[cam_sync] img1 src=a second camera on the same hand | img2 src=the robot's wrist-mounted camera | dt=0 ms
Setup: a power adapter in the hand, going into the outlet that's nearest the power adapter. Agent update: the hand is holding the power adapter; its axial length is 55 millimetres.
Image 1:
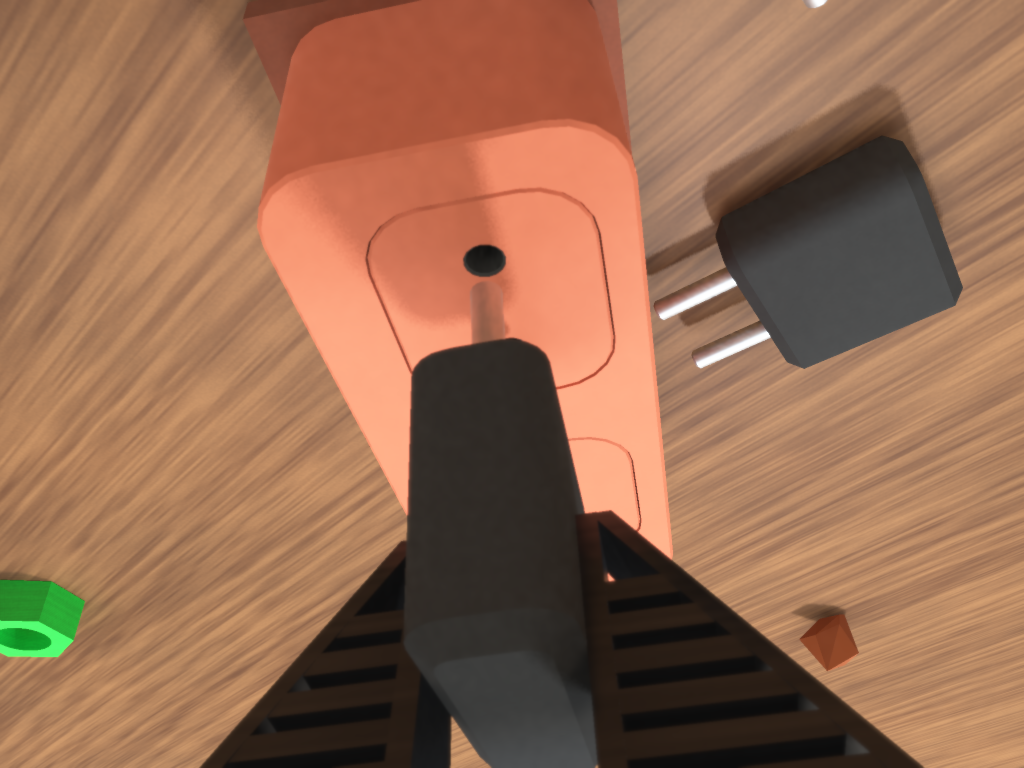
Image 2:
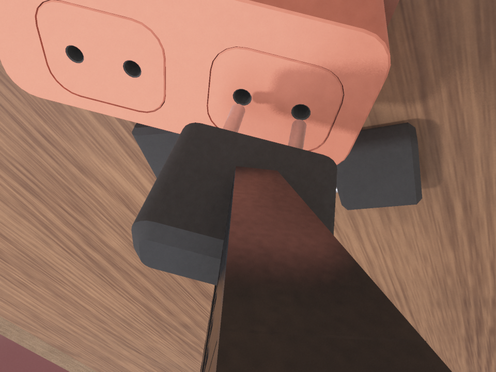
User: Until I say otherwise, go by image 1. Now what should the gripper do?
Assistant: It's lined up and straight, so guide it straight in.
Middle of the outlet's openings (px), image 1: [498, 308]
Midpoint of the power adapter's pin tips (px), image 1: [499, 338]
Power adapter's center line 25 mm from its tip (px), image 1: [508, 483]
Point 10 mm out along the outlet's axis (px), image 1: [501, 358]
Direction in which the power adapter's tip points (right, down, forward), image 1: [-0.05, -0.76, 0.65]
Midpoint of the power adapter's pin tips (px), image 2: [268, 116]
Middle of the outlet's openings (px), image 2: [271, 104]
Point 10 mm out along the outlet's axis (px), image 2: [266, 123]
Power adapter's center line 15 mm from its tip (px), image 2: [260, 148]
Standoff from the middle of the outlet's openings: 6.3 mm
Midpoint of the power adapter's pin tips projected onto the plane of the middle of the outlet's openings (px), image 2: [272, 105]
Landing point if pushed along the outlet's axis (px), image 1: [497, 307]
